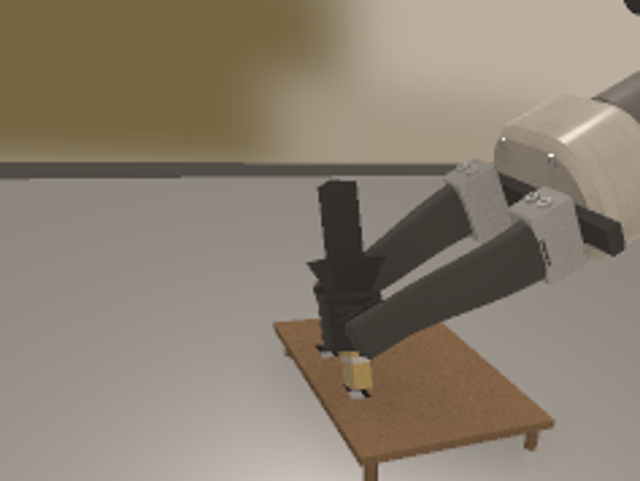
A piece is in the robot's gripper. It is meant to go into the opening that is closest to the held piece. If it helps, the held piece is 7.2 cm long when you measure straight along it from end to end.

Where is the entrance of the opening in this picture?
(356, 390)
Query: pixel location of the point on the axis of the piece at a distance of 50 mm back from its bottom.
(343, 249)
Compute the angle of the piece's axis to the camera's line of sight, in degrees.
82°
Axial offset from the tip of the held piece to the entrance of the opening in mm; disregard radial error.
3 mm
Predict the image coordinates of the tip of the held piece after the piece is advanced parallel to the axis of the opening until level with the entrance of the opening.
(358, 392)
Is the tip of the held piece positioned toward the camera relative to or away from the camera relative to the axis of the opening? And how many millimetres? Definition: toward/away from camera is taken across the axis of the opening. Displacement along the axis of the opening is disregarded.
Hard to tell from this view: probably between 7 mm toward and 2 mm away. A closer look or another angle would help.
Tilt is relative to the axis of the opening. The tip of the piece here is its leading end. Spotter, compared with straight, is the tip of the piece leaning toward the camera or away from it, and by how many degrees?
Toward the camera, 19°
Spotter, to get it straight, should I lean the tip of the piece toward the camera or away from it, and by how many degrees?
Away from the camera, 19°
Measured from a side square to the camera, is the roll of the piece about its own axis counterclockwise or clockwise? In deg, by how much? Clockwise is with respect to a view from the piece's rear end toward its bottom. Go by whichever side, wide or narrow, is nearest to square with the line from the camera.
Unclear from this view: probably between 2° clockwise and 34° counterclockwise. A closer look or another angle would help.
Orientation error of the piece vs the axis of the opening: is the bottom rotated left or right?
Right
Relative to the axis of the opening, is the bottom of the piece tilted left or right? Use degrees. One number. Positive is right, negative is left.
6
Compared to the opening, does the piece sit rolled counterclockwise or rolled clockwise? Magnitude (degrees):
Unclear from this view: probably between 21° clockwise and 16° counterclockwise. I'd look again from closer, or from another side.
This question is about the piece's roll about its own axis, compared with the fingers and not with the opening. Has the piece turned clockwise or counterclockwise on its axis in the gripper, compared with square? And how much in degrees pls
Hard to tell from this view: somewhere between 12° clockwise and 24° counterclockwise. I'd look again from closer, or from another side.
